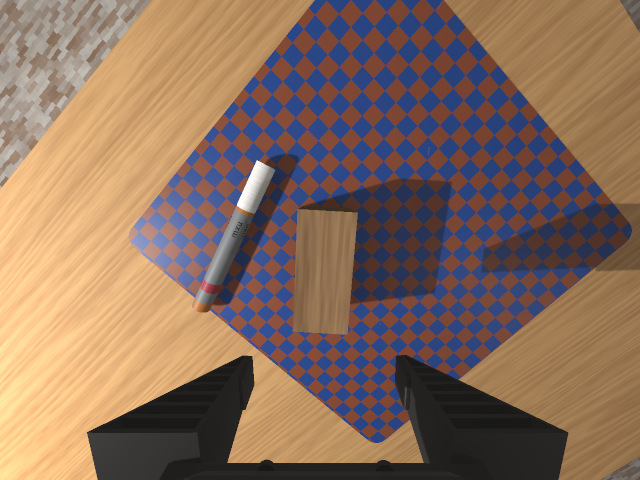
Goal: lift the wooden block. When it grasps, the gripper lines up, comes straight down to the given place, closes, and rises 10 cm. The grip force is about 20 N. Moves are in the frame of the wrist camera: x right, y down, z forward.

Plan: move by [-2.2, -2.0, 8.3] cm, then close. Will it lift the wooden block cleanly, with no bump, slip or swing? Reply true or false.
false

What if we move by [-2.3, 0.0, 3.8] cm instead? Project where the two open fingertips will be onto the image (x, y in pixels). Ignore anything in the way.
[235, 340] and [343, 339]

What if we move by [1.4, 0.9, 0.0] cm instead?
[280, 386] and [421, 386]

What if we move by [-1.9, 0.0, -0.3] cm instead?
[214, 373] and [359, 372]
